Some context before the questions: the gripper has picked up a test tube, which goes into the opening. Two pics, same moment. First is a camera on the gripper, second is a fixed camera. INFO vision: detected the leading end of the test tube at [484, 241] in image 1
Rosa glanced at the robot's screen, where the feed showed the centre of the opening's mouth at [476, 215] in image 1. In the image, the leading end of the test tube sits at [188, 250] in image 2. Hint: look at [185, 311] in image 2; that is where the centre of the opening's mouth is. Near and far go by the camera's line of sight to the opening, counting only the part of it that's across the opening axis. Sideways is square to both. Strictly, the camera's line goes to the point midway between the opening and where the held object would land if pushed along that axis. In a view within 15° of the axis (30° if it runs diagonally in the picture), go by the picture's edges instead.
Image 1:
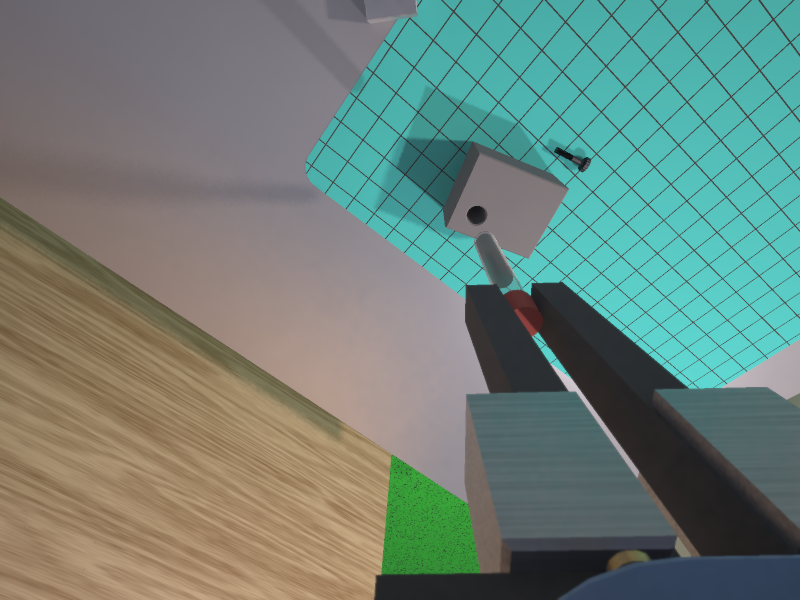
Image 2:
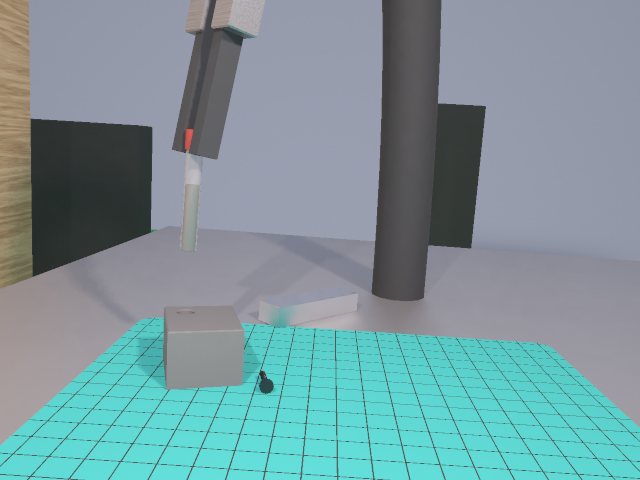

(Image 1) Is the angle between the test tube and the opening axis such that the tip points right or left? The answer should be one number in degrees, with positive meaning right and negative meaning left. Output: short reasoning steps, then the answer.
Tip at [484, 241]
50 mm back along its center line: [503, 282]
If it were straight, that would be at [498, 284]
The difference has a component of 5.8 px right
At about 2.39 px/mm, that's 5.8 / 2.39 = 2.4 mm
Its rear end leans asin(2.4 / 50) = 3° that way, so its tip points left
Answer: -3
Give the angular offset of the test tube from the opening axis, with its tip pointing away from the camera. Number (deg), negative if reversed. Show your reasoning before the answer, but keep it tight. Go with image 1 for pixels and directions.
Tip at [484, 241]
50 mm back along its center line: [503, 282]
If it were straight, that would be at [498, 284]
The difference has a component of 0.3 px closer to the camera
At about 2.03 px/mm, that's 0.3 / 2.03 = 0.1 mm
Its rear end leans asin(0.1 / 50) = 0° that way
Answer: 0
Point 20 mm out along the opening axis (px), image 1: [480, 226]
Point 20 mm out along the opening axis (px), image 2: [186, 284]
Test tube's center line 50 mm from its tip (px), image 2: [192, 179]
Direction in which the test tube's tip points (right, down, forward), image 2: [-0.11, 0.98, 0.18]
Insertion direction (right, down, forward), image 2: [-0.06, 0.99, 0.16]
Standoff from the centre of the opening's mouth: 44.7 mm
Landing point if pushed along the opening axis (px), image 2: [186, 311]
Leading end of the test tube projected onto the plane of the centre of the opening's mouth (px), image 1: [475, 214]
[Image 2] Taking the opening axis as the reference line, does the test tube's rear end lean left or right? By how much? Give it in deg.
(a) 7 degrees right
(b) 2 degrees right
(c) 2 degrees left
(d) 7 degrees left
b
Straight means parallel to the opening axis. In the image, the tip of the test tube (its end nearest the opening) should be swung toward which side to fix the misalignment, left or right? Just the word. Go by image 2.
right
